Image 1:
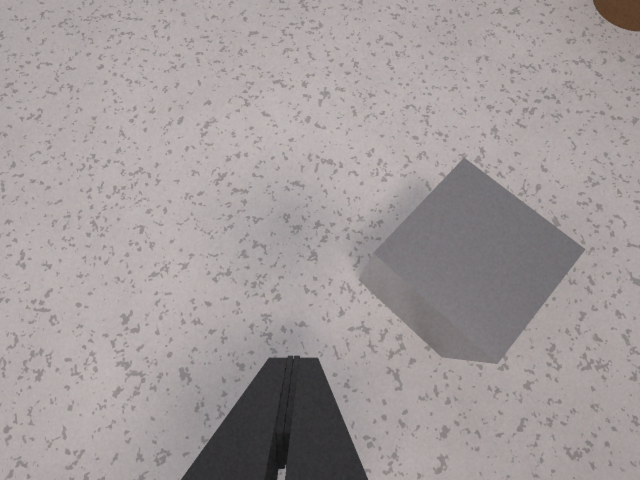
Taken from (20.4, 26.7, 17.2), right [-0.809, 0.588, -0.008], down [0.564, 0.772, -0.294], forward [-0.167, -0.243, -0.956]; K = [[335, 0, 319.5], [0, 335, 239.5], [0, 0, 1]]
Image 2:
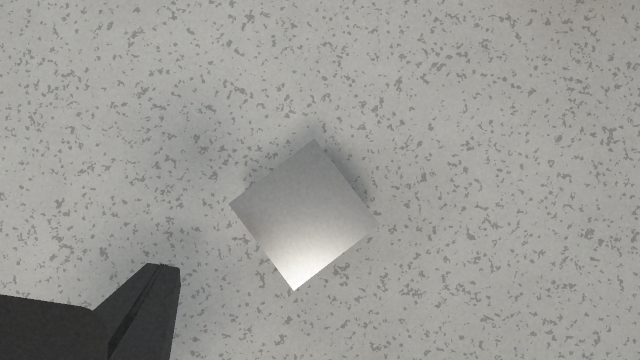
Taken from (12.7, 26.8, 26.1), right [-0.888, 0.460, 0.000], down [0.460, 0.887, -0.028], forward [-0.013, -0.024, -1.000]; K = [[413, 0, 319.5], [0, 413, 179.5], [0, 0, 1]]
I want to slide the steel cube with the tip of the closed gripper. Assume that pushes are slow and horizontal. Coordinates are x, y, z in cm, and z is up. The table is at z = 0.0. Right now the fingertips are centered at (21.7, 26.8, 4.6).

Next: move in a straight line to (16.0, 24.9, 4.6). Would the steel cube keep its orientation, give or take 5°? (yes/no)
no

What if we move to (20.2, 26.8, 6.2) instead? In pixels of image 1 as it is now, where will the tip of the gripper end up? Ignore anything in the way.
(330, 344)

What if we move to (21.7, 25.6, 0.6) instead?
(286, 341)

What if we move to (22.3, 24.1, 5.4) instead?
(232, 314)
